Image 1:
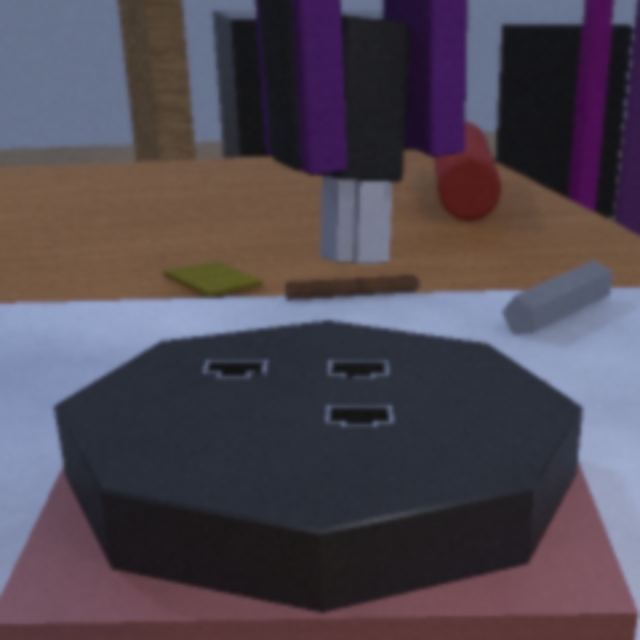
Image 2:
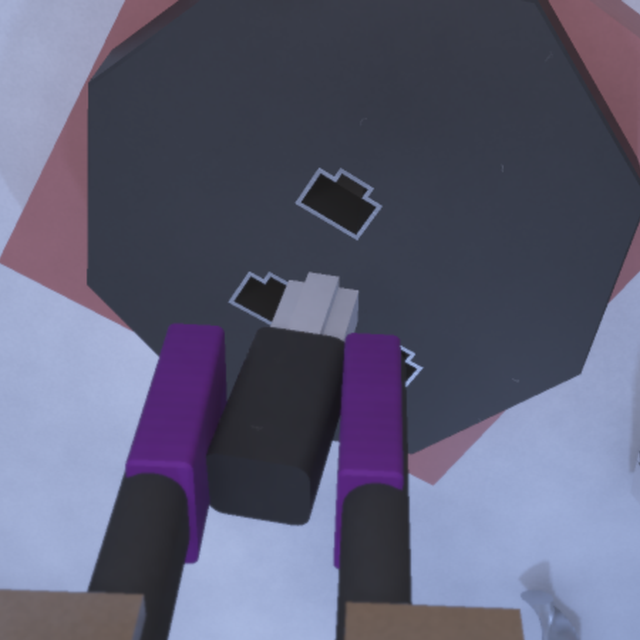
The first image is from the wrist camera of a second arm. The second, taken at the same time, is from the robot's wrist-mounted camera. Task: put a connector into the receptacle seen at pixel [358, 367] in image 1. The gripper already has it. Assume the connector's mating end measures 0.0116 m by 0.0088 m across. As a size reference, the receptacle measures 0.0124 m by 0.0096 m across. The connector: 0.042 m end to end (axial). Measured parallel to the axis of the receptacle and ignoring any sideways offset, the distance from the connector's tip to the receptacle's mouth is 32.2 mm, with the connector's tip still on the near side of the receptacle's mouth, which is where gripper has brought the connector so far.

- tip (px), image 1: [354, 260]
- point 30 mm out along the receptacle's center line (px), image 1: [356, 235]
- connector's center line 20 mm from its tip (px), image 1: [358, 150]
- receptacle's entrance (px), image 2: [268, 303]
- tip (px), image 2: [324, 300]
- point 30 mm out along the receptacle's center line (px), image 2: [246, 395]
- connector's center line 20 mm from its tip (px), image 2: [295, 381]
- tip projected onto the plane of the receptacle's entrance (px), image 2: [340, 206]
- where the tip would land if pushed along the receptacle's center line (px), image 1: [357, 413]
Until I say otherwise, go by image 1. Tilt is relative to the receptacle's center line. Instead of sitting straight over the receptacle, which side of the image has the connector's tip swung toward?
Left
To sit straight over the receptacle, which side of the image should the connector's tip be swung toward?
Right
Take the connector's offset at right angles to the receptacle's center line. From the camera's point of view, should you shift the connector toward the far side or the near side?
The far side
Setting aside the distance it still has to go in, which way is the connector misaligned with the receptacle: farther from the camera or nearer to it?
Nearer
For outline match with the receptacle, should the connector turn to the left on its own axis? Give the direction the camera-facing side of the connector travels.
yes
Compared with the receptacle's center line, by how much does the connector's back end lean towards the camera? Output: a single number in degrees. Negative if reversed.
-9
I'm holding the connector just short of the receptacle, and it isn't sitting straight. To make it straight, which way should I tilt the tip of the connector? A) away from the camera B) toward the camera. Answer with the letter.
A
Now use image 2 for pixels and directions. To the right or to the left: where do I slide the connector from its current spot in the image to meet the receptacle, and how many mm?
To the left, 10 mm
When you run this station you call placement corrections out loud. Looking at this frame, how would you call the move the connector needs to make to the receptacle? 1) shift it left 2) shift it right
1
